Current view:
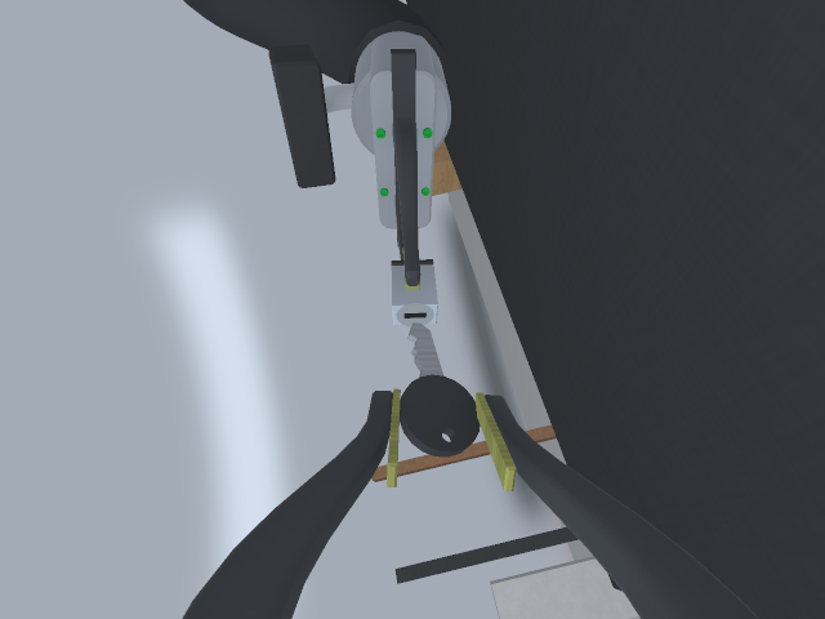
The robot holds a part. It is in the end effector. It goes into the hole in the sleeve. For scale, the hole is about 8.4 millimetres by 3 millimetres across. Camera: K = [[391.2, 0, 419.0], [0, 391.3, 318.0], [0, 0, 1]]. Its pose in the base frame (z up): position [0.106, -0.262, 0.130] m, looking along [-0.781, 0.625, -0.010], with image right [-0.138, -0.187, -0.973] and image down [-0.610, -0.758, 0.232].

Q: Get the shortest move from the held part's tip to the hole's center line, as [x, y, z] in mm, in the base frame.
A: [-11.6, 0.1, 1.1]
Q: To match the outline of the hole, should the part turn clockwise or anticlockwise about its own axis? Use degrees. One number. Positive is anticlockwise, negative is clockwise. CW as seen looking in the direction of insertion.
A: +18
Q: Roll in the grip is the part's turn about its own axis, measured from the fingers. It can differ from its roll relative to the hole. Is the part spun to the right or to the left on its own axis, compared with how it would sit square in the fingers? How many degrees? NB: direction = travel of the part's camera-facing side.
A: right, 16 degrees
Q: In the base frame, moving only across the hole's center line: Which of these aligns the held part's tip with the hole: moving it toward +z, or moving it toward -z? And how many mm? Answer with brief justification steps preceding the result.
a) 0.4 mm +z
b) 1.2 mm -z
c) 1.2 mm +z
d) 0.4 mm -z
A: Move to the right ≈ 0.1 mm, along [-0.11, -0.13, -0.99]
Move further from the camera ≈ 11.6 mm, along [-0.99, 0.01, 0.11]
z: 0.1 × -0.99 + 11.6 × 0.11 = 1.2 mm
Answer: c
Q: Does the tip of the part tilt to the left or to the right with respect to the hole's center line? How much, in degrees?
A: left, 10 degrees
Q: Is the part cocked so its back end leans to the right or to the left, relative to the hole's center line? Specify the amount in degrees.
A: right, 10 degrees
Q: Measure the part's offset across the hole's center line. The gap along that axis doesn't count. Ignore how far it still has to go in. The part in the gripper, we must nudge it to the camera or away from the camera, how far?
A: Away from the camera, 11.6 mm.
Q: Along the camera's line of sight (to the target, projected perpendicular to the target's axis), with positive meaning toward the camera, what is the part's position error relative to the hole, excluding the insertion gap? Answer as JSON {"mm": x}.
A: {"mm": 11.6}
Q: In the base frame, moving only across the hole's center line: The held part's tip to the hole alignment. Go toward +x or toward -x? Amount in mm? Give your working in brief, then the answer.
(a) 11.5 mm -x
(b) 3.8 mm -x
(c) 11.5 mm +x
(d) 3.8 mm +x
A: Move to the right ≈ 0.1 mm, along [-0.11, -0.13, -0.99]
Move further from the camera ≈ 11.6 mm, along [-0.99, 0.01, 0.11]
x: 0.1 × -0.11 + 11.6 × -0.99 = -11.5 mm
Answer: a
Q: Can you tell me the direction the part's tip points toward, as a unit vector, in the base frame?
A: [0.05, 1.00, 0.03]
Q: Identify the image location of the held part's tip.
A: (415, 325)
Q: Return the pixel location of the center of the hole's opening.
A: (415, 315)
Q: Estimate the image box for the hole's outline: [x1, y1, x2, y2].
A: [403, 312, 426, 318]
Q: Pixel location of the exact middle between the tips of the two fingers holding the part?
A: (437, 399)
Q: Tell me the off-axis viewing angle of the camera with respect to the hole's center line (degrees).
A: 51 degrees
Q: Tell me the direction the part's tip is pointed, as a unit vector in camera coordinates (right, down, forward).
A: [-0.22, -0.78, 0.59]
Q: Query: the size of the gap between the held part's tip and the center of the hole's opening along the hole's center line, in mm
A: 13.5 mm
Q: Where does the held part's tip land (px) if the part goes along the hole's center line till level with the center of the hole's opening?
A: (413, 294)
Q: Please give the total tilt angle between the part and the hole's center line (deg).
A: 10 degrees
